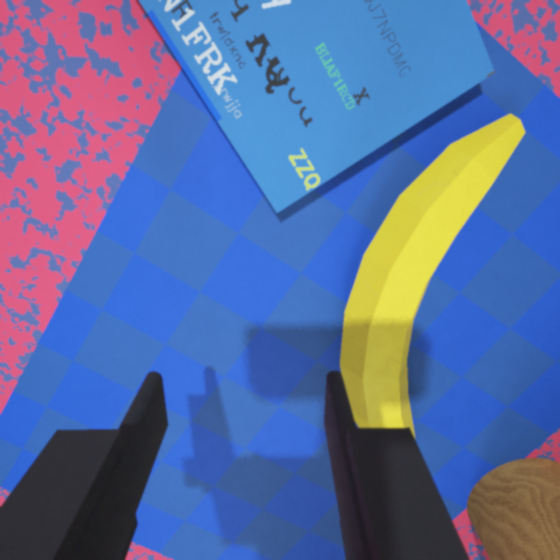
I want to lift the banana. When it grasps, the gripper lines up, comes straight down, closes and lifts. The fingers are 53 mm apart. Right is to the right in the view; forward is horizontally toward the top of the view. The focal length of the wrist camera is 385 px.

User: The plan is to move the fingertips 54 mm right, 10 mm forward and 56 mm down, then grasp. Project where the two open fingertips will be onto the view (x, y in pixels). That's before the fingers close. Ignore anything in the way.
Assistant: (313, 301) and (428, 301)

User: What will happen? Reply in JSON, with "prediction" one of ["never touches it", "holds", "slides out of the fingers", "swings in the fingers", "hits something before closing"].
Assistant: {"prediction": "holds"}
